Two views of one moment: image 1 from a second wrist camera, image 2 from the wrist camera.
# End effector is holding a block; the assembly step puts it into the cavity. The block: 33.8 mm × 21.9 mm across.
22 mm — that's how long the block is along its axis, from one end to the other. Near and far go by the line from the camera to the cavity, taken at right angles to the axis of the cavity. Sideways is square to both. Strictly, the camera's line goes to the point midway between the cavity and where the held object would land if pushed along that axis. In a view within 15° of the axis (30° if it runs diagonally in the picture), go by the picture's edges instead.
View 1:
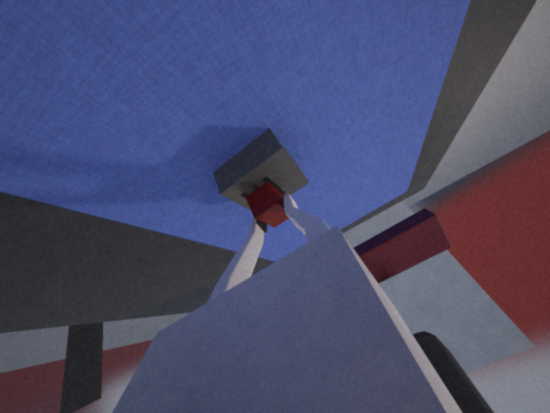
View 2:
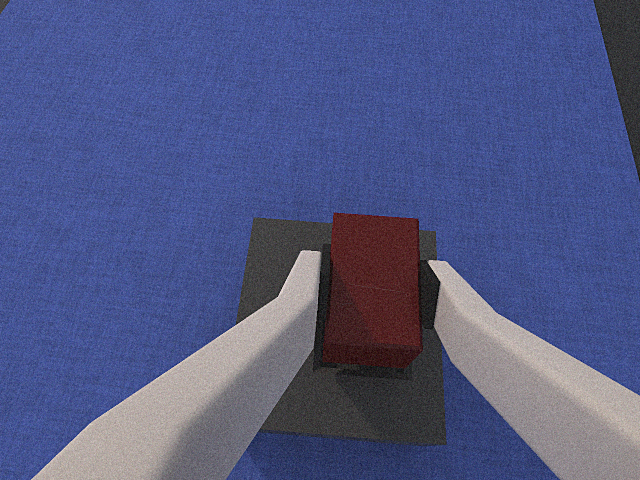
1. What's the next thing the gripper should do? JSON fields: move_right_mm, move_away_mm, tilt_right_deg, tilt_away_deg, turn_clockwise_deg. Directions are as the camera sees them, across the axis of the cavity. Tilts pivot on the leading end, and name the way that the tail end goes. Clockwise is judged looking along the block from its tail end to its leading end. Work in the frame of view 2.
{"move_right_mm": 0.0, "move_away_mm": 0.0, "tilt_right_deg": 0, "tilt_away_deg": 0, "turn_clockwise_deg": 0}
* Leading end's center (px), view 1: [265, 195]
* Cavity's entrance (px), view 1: [264, 194]
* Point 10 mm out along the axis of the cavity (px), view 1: [269, 203]
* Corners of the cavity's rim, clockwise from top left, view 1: [243, 194], [265, 178], [284, 193], [264, 207]
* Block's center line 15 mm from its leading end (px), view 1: [272, 209]
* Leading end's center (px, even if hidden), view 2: [365, 304]
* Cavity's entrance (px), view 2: [364, 307]
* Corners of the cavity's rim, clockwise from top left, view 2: [328, 249], [403, 255], [405, 372], [319, 365]
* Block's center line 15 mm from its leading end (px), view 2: [371, 286]
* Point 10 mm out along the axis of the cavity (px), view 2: [368, 295]
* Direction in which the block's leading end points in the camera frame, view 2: [-0.01, 0.45, 0.89]
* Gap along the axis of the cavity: 0.19 cm
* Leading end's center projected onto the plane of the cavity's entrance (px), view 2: [364, 307]
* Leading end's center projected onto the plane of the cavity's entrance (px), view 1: [264, 194]
